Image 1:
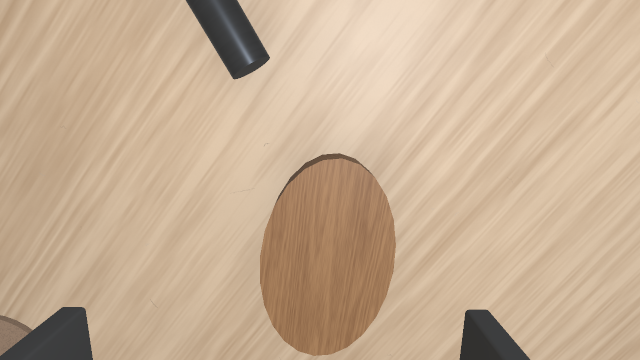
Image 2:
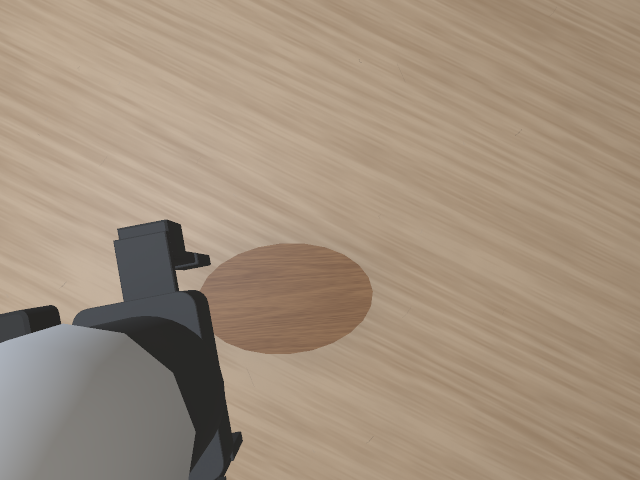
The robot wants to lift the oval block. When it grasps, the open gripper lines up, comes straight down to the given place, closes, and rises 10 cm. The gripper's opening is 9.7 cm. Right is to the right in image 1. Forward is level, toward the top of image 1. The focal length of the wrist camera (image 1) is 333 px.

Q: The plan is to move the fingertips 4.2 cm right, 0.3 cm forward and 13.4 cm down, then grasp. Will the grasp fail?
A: Yes

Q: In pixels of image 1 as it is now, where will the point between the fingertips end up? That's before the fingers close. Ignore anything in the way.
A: (363, 194)
